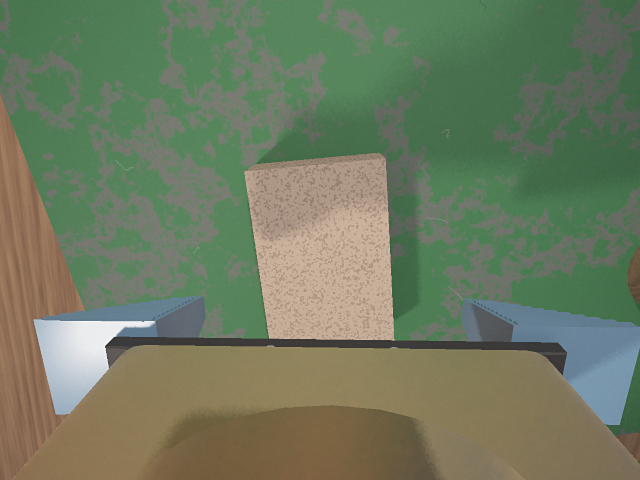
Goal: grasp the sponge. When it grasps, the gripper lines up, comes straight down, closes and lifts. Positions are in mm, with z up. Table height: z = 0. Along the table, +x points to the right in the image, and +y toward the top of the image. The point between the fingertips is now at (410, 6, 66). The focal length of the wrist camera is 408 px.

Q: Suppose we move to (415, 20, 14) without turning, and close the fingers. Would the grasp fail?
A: No.

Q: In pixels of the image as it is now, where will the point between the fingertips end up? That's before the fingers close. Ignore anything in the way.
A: (342, 237)

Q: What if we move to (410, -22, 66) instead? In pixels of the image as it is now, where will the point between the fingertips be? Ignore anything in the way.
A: (331, 371)

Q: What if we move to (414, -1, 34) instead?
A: (340, 290)

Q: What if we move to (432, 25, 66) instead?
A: (391, 265)

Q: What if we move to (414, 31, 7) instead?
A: (340, 213)

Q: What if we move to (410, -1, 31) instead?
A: (332, 288)

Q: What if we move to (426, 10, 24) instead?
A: (364, 262)

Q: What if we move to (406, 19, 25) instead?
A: (324, 245)
